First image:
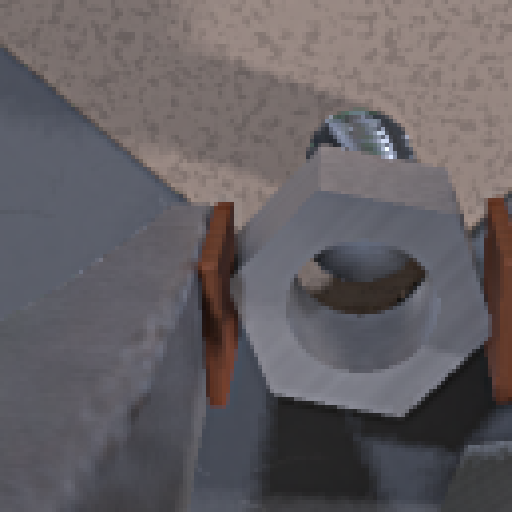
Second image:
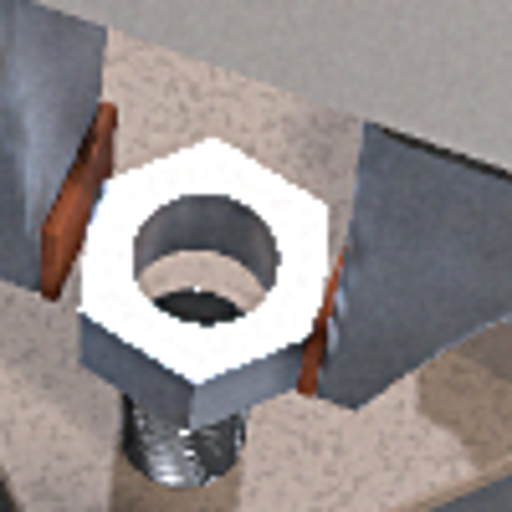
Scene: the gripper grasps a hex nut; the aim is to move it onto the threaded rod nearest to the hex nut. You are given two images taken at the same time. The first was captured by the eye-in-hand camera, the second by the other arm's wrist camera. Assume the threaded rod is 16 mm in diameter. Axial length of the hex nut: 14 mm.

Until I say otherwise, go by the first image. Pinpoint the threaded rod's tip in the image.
x=361, y=228
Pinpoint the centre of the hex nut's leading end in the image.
x=361, y=254
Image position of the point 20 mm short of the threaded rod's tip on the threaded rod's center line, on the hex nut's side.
x=361, y=304
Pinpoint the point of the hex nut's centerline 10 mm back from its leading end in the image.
x=361, y=293
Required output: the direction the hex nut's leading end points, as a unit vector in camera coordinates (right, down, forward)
[0.07, -0.20, 0.98]
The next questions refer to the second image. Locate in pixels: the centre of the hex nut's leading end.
x=197, y=315
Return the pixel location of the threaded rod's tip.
x=193, y=345
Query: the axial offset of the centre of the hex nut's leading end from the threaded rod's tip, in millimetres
7.6 mm
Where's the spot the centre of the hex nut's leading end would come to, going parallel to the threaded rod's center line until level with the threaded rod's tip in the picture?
x=193, y=344
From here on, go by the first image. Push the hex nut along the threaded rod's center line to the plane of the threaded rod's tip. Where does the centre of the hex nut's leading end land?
x=361, y=227
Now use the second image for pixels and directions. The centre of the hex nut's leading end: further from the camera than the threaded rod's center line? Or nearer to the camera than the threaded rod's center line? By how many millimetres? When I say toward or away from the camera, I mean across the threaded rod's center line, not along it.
Further, 0.1 mm
